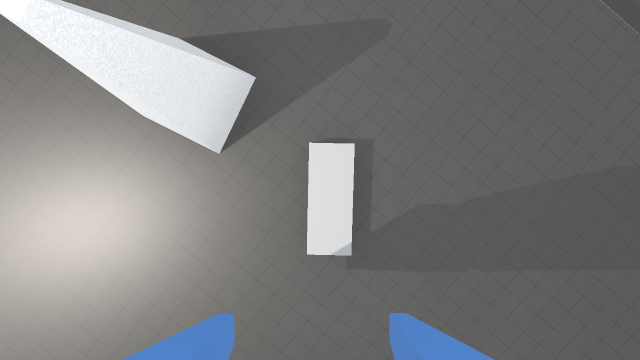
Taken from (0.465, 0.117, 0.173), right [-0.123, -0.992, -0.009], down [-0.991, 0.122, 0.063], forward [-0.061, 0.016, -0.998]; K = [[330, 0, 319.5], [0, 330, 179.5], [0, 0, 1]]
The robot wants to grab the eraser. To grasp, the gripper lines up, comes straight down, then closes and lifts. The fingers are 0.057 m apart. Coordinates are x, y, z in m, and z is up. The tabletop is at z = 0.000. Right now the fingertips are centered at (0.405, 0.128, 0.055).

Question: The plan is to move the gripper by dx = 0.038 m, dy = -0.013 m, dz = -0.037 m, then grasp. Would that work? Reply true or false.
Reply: false

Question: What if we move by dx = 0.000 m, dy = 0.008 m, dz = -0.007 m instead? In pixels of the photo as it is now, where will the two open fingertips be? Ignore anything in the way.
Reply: (218, 320) and (364, 320)

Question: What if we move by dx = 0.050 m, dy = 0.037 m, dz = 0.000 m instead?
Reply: (113, 205) and (271, 204)

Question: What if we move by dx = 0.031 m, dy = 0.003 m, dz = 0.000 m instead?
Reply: (213, 245) and (370, 244)

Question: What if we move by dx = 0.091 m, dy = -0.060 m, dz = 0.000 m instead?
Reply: (367, 55) and (532, 53)
